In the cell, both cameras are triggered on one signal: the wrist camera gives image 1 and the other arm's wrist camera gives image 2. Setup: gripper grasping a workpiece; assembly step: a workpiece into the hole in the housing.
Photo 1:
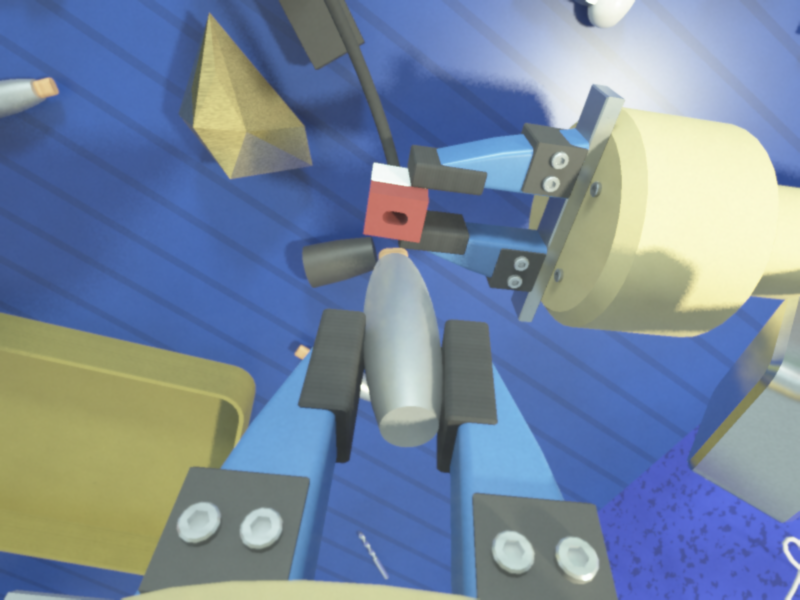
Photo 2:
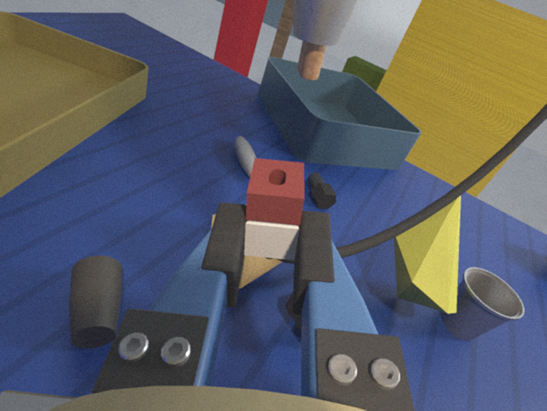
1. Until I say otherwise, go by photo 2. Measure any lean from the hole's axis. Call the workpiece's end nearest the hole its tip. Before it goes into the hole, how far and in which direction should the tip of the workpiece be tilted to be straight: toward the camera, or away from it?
3.3° toward the camera
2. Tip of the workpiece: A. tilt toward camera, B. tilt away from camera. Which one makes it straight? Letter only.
A
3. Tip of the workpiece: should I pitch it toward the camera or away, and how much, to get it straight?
Toward, 3.3°
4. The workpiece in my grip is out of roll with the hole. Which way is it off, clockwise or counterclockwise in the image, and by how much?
Counterclockwise, by 12.3°.
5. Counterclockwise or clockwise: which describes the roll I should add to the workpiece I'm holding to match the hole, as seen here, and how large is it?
Clockwise, 12.3°.
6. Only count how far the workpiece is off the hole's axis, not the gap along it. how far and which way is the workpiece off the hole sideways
4.5 mm right
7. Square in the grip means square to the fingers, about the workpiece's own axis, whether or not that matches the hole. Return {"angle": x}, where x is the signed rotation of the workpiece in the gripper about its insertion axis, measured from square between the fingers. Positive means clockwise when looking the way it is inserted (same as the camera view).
{"angle": -6.4}
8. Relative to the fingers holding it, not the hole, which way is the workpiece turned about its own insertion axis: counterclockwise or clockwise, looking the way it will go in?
Counterclockwise
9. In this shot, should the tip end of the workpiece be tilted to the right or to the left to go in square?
It should be tilted to the right.
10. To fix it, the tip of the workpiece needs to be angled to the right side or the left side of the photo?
It needs to be angled to the right side.
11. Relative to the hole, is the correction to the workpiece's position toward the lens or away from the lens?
Toward the lens
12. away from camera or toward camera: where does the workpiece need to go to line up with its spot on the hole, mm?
toward camera, 0.7 mm
